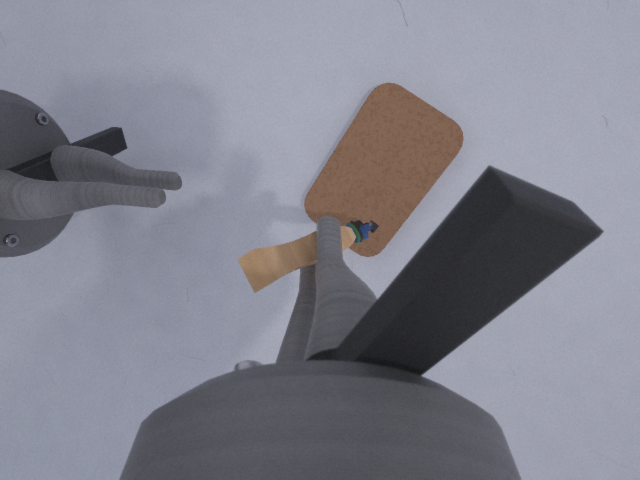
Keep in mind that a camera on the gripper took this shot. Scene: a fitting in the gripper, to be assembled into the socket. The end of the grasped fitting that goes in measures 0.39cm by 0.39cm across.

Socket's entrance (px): x=372, y=226
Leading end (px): x=366, y=227
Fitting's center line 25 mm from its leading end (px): x=345, y=235
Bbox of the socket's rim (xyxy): [365, 220, 378, 233]
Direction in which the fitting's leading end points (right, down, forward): [0.45, -0.16, 0.88]

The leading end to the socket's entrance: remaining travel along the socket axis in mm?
Can't tell exactly from nearly end-on: roughly 0 to 12 mm. A look from the side would help.
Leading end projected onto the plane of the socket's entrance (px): x=369, y=224
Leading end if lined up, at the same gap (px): x=369, y=230

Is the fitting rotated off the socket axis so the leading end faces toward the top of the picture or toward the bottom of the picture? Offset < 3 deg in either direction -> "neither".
neither

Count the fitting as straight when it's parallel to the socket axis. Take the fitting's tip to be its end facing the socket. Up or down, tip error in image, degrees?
Down 2°

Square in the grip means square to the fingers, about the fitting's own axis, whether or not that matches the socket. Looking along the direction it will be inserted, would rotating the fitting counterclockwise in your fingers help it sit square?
Yes

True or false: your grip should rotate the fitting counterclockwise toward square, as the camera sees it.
True

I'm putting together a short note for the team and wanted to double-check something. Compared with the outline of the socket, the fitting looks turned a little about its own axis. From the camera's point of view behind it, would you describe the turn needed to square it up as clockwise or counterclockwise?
Counterclockwise

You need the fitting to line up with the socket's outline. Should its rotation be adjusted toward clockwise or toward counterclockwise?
It should be adjusted toward counterclockwise.

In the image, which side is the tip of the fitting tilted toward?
Right

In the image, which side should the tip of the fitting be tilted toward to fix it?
Left

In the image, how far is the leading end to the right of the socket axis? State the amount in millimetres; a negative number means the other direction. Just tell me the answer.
-1.3

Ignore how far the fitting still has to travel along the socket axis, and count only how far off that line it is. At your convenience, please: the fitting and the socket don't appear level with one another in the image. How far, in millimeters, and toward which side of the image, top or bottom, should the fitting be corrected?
Toward the bottom, 0.9 mm

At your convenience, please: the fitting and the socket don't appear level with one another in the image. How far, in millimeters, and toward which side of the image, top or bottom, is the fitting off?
Toward the top, 0.9 mm
